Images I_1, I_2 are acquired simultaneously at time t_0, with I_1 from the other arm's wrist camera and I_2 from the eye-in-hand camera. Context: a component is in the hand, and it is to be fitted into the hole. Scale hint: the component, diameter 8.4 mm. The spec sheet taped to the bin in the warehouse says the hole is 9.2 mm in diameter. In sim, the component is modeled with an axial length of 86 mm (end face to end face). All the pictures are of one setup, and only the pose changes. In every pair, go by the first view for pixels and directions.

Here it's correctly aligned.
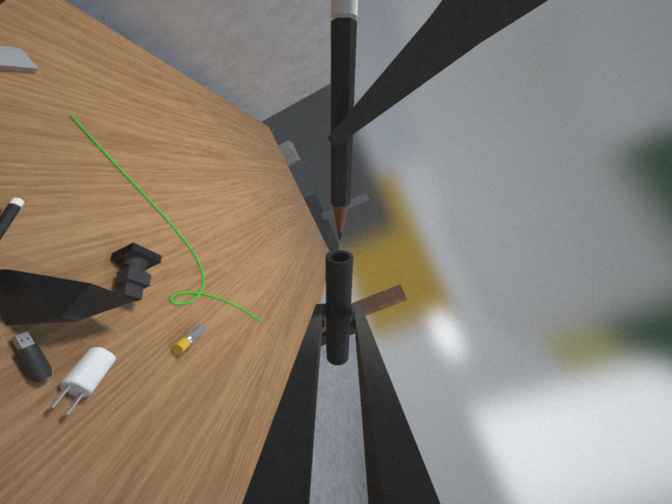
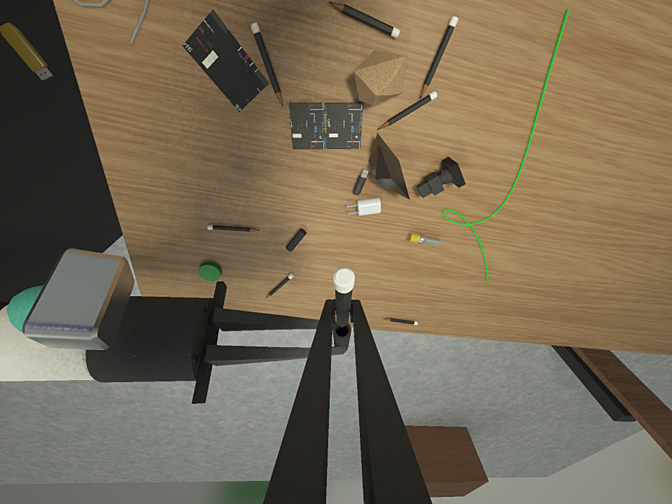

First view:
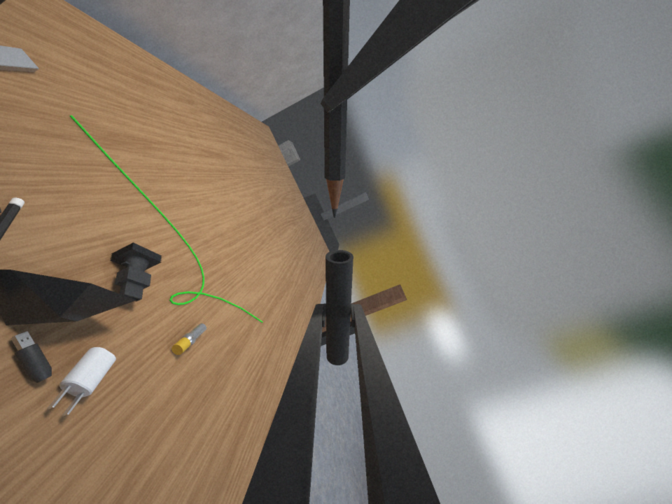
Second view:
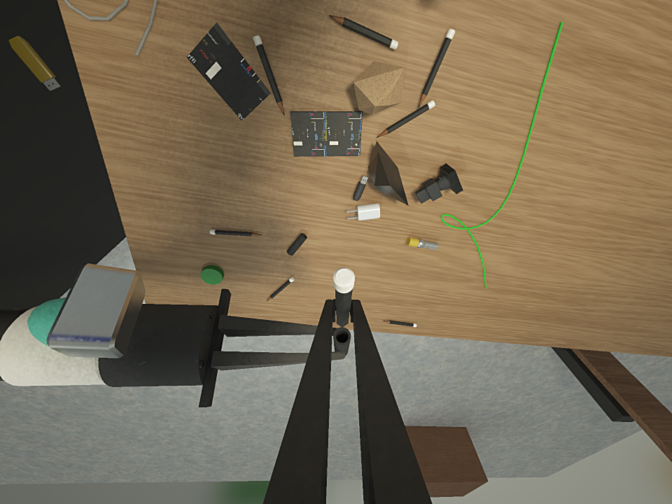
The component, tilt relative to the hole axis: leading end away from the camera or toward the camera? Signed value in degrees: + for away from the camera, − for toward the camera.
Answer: 0.0
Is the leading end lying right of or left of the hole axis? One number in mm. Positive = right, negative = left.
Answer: -2.5
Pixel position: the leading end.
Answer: (334, 217)
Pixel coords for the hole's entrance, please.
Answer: (339, 256)

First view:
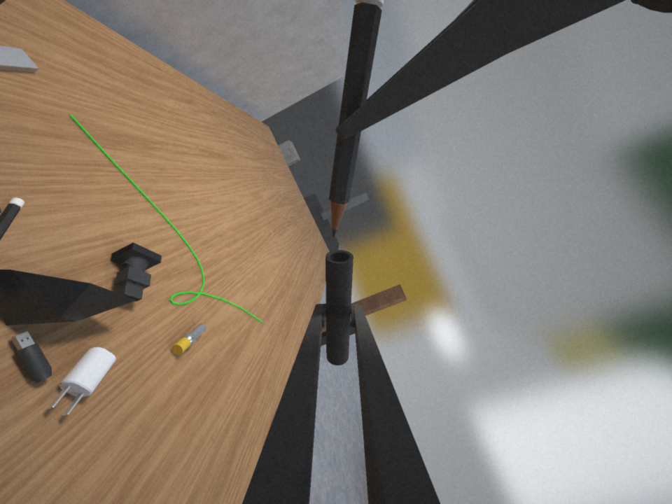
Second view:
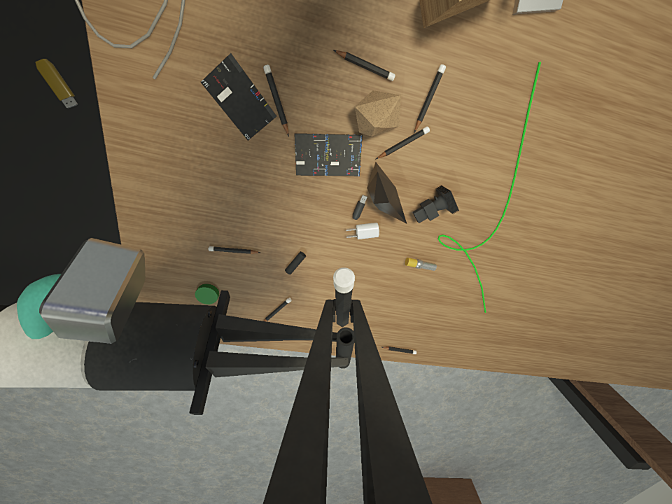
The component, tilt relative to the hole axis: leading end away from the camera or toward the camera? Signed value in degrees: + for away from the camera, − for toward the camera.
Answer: 1.5
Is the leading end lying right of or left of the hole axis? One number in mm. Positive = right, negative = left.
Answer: -2.9
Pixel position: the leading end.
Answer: (333, 236)
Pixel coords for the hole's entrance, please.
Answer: (339, 256)

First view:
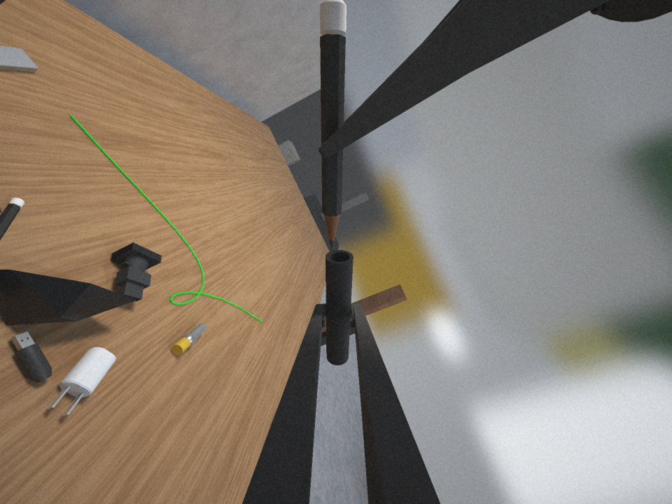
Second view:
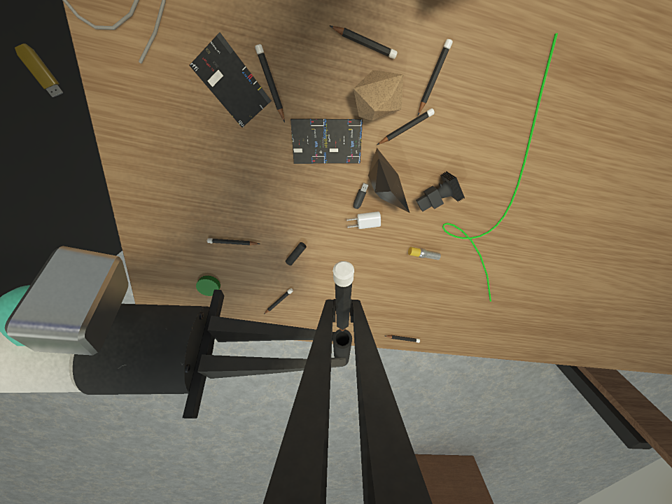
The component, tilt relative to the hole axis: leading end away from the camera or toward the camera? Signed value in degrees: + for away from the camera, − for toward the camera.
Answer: 0.2
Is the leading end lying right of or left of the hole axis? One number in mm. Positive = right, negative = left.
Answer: -3.7
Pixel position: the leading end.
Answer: (331, 247)
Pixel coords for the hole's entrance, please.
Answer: (339, 256)
